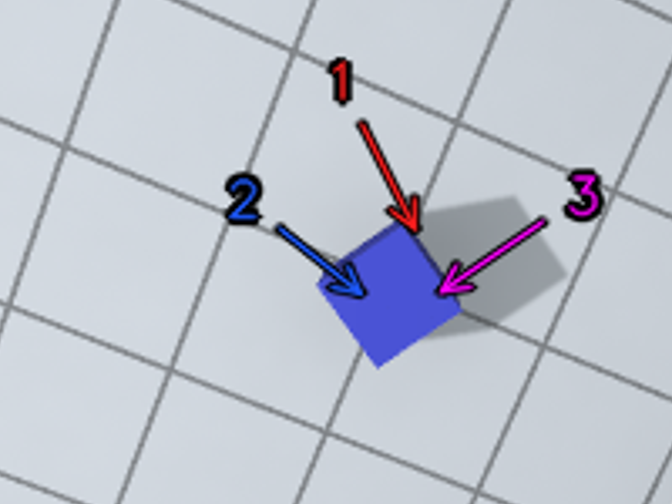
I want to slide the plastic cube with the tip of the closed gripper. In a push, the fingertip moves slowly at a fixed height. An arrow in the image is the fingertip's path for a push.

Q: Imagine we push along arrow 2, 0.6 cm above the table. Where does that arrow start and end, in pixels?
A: From (279, 228) to (360, 293)

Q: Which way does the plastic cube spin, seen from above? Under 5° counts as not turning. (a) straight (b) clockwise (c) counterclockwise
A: c
